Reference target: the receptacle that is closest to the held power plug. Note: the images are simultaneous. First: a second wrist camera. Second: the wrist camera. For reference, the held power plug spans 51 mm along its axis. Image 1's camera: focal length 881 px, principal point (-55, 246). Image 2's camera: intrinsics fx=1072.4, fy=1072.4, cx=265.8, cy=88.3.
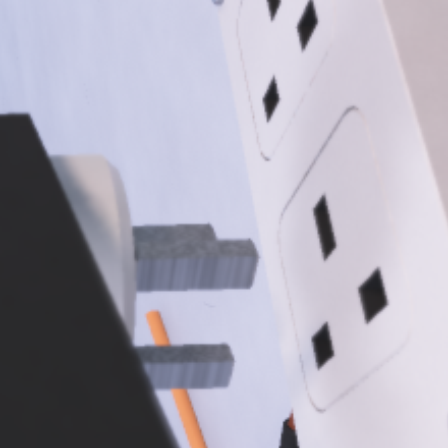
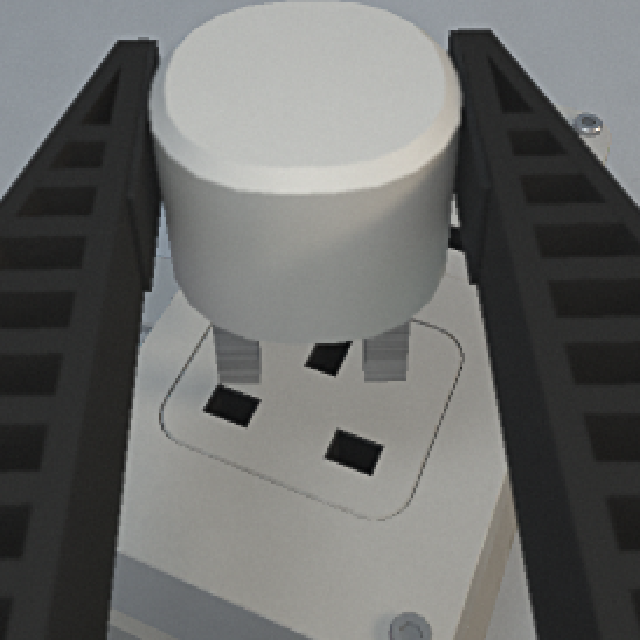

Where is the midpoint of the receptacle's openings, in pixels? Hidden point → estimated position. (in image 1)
(333, 268)

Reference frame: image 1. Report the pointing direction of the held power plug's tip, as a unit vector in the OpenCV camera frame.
[1.00, -0.03, -0.04]

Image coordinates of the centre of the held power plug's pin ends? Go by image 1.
(226, 276)

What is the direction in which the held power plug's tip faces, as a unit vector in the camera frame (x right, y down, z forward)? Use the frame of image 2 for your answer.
[0.04, 0.77, 0.64]

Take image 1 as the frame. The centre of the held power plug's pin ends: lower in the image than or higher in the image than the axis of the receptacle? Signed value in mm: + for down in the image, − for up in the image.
1

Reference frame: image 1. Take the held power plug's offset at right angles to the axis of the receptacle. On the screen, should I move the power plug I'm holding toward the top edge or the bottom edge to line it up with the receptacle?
top

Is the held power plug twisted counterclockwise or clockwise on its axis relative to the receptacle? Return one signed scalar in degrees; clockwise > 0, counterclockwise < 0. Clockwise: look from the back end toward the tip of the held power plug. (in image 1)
-24

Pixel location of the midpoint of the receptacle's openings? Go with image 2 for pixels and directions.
(314, 383)

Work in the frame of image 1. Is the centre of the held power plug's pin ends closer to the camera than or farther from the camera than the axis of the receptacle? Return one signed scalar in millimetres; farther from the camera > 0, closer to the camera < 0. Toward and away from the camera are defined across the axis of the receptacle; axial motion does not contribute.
0

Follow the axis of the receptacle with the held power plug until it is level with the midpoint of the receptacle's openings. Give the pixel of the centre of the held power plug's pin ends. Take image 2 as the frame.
(312, 387)

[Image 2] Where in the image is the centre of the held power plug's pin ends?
(310, 323)

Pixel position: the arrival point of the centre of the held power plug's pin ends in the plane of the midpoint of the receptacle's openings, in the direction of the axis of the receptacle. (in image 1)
(335, 273)

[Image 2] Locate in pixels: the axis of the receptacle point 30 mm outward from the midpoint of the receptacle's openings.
(311, 266)

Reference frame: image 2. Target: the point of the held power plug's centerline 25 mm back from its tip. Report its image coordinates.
(307, 214)

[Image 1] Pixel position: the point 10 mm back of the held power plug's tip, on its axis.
(165, 278)

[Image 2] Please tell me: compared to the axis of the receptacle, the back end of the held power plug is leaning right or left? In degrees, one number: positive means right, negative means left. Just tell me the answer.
0
